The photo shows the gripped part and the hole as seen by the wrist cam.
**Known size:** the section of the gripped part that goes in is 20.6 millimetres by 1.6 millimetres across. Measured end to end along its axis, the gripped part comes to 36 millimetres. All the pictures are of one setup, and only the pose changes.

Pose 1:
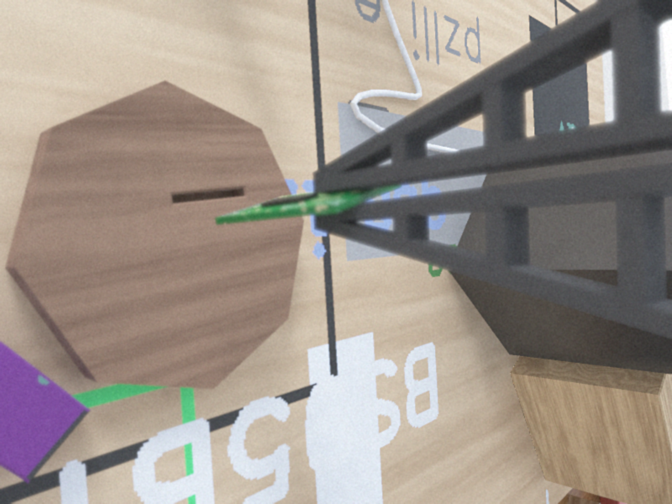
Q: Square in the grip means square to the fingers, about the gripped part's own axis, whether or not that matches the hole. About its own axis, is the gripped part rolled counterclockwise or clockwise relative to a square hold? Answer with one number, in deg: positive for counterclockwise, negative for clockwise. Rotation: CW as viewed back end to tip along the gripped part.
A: 17

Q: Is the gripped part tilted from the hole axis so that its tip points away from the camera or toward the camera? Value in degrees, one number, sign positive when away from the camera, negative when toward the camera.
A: -2

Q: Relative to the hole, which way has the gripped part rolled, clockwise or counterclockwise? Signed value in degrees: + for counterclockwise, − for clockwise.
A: 8

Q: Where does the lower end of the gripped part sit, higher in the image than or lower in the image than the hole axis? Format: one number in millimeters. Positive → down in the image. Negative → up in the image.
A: 5

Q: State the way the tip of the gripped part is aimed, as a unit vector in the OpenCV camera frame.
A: [-0.74, 0.03, 0.67]

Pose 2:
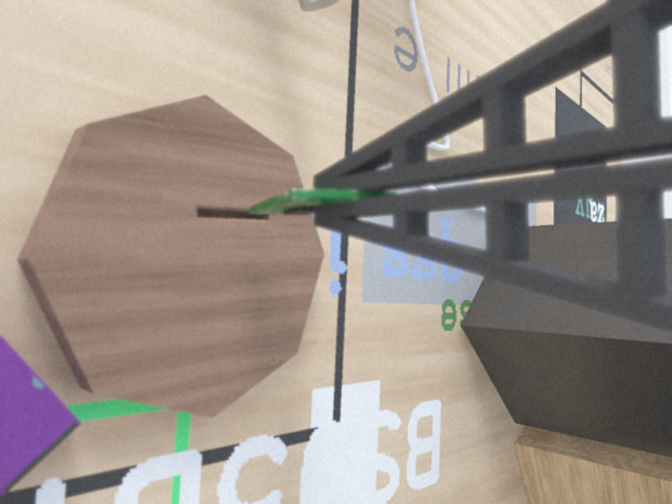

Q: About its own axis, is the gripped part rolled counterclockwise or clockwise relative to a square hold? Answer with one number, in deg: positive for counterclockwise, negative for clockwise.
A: 0

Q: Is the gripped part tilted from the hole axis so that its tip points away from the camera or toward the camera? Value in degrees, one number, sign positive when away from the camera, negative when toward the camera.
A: 25

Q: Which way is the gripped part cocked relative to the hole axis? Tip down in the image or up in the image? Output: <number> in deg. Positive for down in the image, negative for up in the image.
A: 3

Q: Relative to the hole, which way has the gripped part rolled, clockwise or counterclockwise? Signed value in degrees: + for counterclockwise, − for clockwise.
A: 0

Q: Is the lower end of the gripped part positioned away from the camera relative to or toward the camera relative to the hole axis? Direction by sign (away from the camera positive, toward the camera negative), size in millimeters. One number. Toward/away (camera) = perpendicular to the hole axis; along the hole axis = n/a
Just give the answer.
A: 8

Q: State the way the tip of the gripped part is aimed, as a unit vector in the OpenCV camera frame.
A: [-0.36, 0.01, 0.93]

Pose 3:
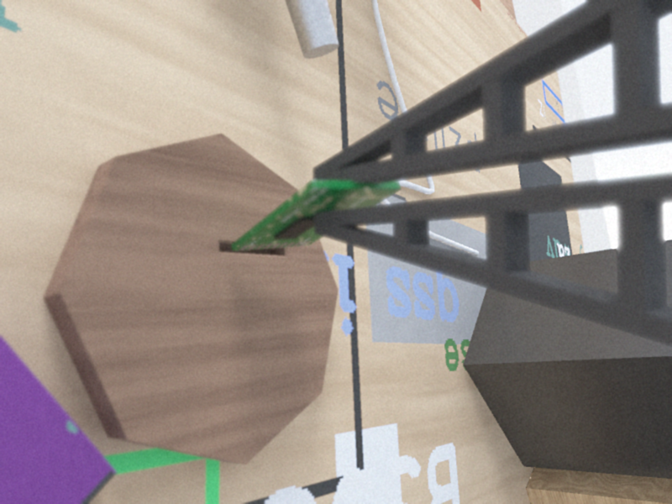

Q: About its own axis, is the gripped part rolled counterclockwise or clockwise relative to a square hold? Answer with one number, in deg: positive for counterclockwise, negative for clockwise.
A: 3

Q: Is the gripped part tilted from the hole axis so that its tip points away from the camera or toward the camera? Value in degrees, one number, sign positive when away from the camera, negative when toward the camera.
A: 14

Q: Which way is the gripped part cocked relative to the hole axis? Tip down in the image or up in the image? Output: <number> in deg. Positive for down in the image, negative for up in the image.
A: 11

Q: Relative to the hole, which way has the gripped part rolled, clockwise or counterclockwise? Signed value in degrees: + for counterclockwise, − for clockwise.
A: 3

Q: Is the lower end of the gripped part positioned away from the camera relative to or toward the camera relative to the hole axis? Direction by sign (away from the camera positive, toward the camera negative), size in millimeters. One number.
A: 0

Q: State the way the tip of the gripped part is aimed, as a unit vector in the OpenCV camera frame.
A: [-0.55, 0.30, 0.78]
